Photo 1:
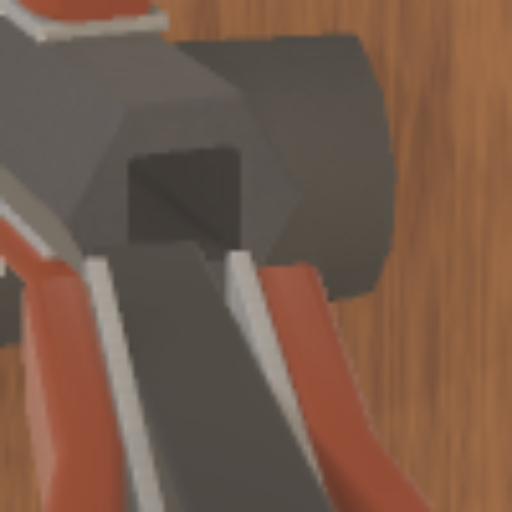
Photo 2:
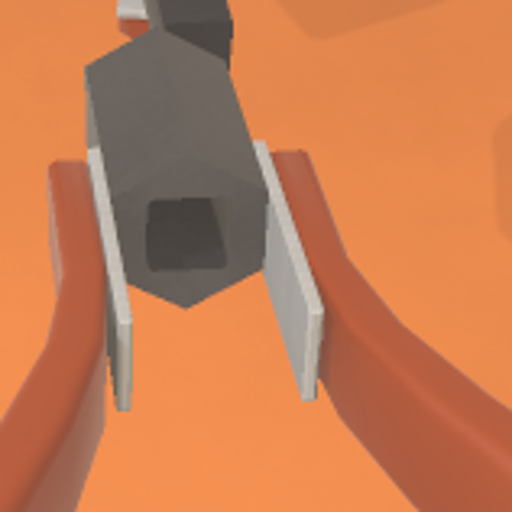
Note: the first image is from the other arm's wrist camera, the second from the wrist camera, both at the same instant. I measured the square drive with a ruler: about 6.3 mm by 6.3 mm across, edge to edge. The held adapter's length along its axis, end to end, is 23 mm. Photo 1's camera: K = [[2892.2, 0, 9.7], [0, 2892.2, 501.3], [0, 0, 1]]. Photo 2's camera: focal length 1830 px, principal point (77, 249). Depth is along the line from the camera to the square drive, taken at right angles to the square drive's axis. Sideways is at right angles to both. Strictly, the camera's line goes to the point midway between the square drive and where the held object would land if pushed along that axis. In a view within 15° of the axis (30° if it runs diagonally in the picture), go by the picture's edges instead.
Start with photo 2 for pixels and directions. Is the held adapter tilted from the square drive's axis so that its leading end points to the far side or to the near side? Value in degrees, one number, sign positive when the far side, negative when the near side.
12

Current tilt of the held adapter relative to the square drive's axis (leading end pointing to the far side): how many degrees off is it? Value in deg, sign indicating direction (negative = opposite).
12

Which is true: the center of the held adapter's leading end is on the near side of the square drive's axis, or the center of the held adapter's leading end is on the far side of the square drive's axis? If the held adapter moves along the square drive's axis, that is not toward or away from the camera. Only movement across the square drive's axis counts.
far side

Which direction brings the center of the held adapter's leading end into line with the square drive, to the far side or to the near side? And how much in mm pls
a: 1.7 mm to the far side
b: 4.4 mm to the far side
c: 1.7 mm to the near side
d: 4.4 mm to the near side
c

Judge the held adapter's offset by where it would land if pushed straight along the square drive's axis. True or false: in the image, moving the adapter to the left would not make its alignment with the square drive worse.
False
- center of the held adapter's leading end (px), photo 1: (184, 208)
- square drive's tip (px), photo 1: (142, 298)
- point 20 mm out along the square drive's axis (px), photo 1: (103, 205)
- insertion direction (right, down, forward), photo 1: [0.08, 0.36, -0.93]
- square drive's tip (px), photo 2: (197, 50)
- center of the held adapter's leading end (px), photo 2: (154, 97)
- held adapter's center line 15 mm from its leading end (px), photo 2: (175, 181)
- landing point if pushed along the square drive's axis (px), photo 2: (149, 77)
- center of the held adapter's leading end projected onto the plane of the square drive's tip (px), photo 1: (191, 222)
